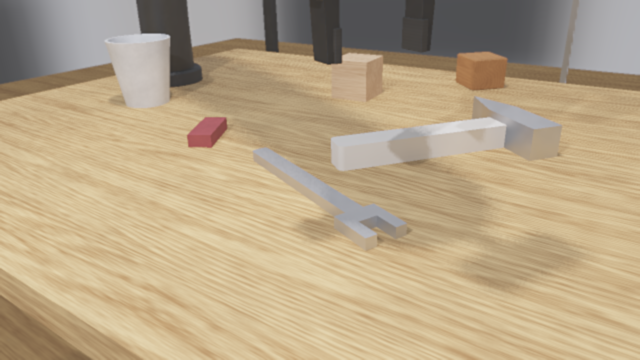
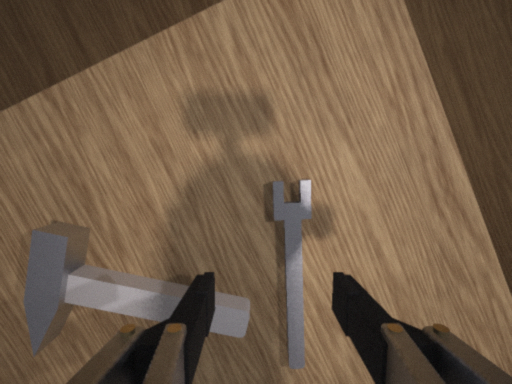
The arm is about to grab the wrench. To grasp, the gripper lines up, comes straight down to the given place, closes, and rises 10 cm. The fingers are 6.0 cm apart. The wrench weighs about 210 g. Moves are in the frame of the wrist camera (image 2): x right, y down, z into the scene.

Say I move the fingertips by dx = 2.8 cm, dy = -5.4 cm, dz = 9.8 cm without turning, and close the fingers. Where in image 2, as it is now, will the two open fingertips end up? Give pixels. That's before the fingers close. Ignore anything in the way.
[263, 188] and [330, 188]

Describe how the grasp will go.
It's held firmly, and lifts cleanly.

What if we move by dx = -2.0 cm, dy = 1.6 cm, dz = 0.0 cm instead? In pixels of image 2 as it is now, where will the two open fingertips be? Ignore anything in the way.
[176, 322] and [293, 322]

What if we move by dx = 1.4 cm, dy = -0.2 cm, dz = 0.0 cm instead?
[241, 286] and [358, 286]

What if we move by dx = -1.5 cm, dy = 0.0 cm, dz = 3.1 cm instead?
[199, 272] and [293, 272]

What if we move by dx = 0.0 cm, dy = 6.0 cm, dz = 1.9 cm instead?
[220, 380] and [322, 380]
